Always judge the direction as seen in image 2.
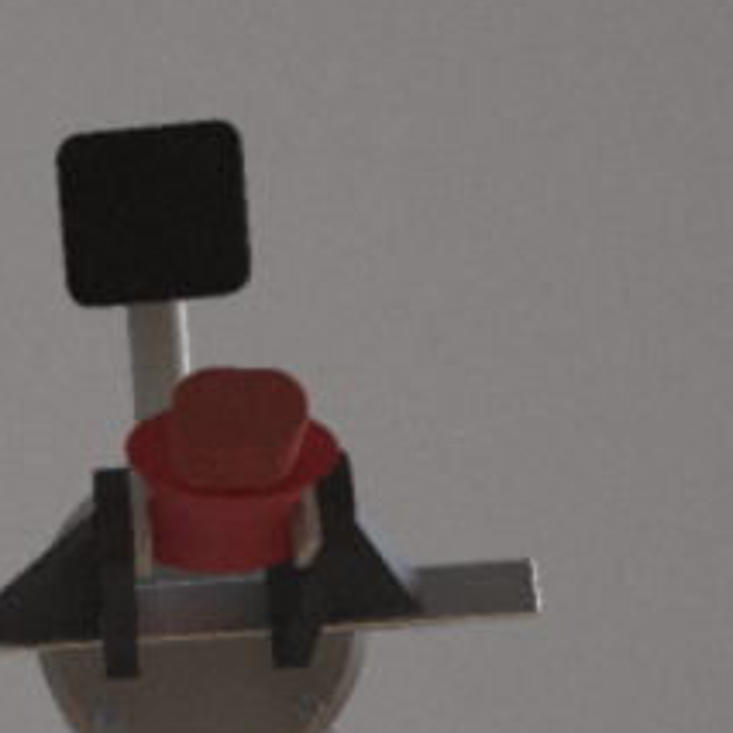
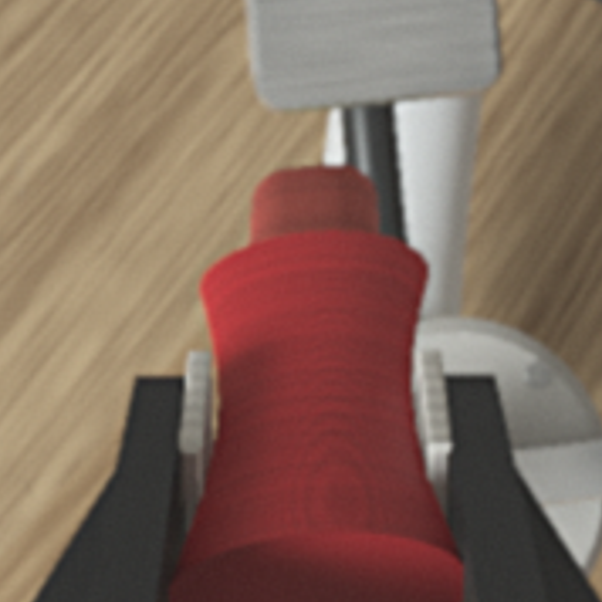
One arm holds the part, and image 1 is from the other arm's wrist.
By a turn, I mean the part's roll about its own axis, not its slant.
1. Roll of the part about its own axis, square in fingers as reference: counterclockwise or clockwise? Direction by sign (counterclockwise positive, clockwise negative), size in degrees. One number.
+5.9
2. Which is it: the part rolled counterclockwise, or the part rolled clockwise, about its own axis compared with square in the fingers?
Counterclockwise
